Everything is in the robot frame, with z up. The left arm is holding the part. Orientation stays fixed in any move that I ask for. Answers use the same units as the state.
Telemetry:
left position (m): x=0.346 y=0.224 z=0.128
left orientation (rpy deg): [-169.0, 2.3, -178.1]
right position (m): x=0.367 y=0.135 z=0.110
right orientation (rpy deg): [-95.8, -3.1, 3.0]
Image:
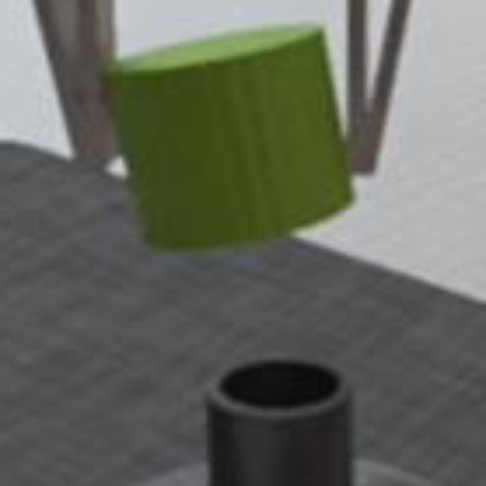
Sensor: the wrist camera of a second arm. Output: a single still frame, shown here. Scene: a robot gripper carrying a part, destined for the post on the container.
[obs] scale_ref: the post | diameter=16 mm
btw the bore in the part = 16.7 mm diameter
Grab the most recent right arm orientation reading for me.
[-95.8, -3.1, 3.0]
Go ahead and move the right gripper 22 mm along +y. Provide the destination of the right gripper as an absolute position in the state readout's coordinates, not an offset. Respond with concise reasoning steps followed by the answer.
Now at x=0.367 y=0.135 z=0.110
Move by x=0.000 y=0.022 z=0.000
x: 0.367 + 0.000 = 0.367
y: 0.135 + 0.022 = 0.157
z: 0.110 + 0.000 = 0.110
Answer: x=0.367 y=0.157 z=0.110
